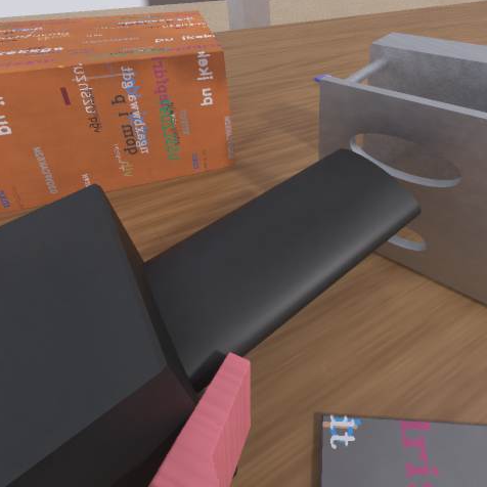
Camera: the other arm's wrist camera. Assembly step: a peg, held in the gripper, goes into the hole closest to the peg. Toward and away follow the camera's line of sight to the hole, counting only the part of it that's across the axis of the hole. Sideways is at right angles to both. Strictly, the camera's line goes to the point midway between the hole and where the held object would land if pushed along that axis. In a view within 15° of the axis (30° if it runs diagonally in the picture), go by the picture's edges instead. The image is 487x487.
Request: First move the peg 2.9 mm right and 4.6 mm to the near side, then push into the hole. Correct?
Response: No. Tilt the peg's rear end 13° right and 17° to the near side, pivoting on its tip. Then make that move, and guide it straight in.
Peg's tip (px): (374, 178)
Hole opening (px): (401, 159)
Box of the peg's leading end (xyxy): [338, 148, 420, 214]
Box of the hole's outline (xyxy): [350, 133, 460, 186]
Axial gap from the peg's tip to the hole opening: 13.2 mm
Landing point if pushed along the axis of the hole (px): (389, 161)
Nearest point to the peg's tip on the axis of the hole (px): (387, 176)
